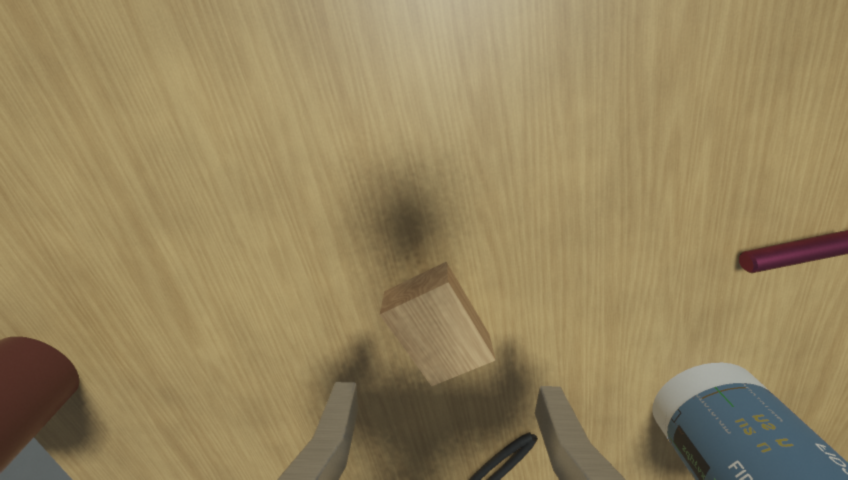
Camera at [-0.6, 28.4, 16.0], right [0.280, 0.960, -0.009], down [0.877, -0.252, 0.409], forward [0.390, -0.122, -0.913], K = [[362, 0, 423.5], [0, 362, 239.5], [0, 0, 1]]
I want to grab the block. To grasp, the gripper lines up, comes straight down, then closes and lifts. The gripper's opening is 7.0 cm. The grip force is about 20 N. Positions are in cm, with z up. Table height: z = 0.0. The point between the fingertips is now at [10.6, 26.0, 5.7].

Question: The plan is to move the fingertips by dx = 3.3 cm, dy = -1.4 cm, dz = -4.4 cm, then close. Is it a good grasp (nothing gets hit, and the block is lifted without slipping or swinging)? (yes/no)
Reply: no
